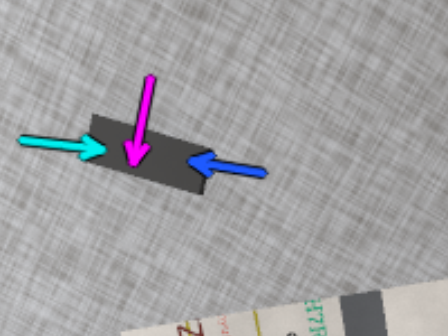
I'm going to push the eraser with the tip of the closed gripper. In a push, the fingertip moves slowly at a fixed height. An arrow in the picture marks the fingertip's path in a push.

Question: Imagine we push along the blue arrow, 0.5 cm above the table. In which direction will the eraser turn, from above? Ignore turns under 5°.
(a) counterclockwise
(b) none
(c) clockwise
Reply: b
